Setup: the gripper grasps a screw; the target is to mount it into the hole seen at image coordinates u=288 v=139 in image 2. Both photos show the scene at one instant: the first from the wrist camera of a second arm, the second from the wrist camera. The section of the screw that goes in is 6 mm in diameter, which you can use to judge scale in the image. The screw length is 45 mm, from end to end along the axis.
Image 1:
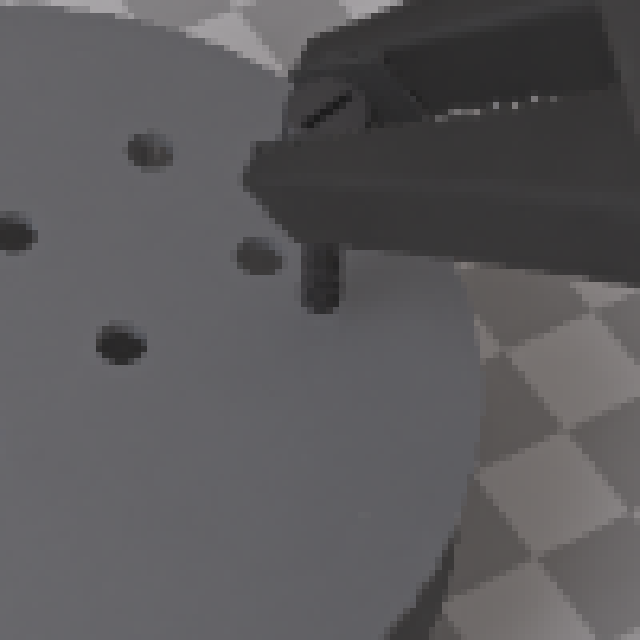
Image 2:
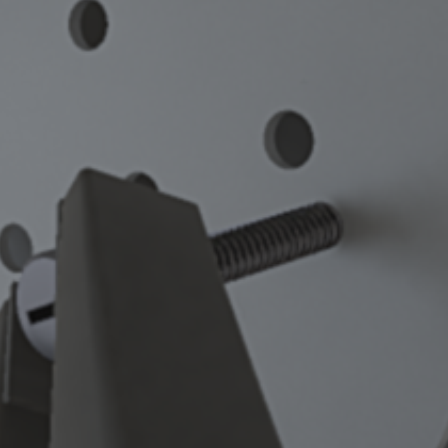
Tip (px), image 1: x=319, y=298
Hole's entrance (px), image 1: x=260, y=256
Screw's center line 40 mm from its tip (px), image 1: x=327, y=132
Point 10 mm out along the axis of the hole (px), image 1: x=263, y=211
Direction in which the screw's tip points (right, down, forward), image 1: [0.04, 0.52, 0.85]
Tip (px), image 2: x=324, y=224
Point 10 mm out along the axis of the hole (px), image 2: x=241, y=145
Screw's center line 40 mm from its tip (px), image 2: x=86, y=299
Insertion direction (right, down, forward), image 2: [0.66, -0.05, 0.75]
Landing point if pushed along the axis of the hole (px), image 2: x=326, y=224
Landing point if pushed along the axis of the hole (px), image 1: x=319, y=300
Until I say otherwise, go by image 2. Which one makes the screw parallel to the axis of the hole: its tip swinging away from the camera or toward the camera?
Away
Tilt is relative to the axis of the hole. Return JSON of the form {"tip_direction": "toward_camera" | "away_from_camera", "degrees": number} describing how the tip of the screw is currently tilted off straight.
{"tip_direction": "toward_camera", "degrees": 5}
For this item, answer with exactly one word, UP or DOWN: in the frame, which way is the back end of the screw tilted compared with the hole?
DOWN
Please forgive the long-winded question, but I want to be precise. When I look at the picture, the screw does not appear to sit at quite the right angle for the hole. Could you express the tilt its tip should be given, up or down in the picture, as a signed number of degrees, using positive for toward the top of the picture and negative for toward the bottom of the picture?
-4°
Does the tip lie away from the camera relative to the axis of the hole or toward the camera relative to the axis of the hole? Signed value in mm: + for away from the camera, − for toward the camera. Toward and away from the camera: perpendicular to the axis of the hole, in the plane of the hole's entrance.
-3.3
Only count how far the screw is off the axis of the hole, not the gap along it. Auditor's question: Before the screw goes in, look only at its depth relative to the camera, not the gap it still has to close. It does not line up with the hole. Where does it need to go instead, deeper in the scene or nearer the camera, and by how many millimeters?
Deeper in the scene, 3.3 mm
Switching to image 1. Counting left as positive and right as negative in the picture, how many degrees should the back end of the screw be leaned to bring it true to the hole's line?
-2°
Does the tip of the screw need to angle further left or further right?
Further left
